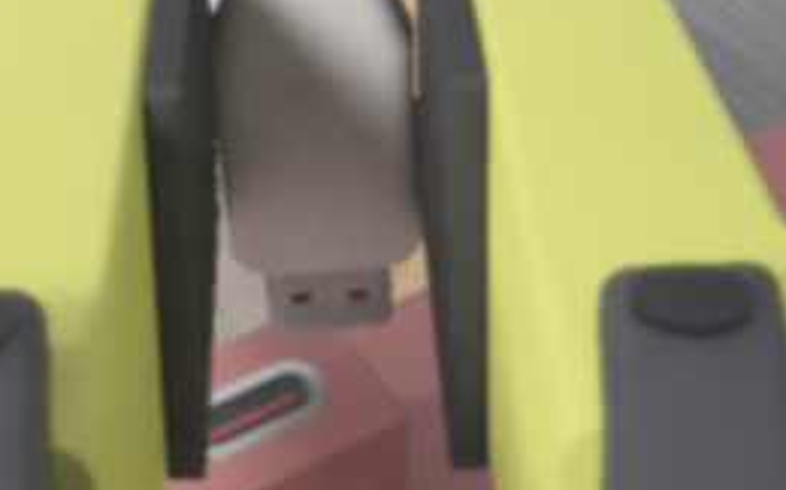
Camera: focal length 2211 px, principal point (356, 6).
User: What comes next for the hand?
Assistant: Tilt the grasped plug's tail end 3° to the right and 3° nearer to the camera, pivoting on its leading end. Roll it 30° anticlockwise, as seen from its tail end. Move the grasped plug 0.53 cm to the left and 0.46 cm nearer to the camera. Then slide it straight in.
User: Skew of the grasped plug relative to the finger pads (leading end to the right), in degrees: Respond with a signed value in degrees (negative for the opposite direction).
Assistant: +2
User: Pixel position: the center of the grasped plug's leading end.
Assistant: (331, 317)
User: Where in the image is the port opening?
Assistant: (251, 409)
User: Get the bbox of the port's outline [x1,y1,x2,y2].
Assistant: [189, 372, 312, 447]
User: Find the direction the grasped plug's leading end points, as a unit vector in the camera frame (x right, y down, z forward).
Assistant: [0.04, 0.77, 0.64]
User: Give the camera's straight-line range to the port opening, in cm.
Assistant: 14.8 cm
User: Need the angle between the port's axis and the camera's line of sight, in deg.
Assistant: 38
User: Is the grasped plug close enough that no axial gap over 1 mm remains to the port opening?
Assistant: No
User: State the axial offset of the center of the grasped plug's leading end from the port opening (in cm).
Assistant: 0.38
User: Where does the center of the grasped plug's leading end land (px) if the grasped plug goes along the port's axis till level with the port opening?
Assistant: (330, 353)
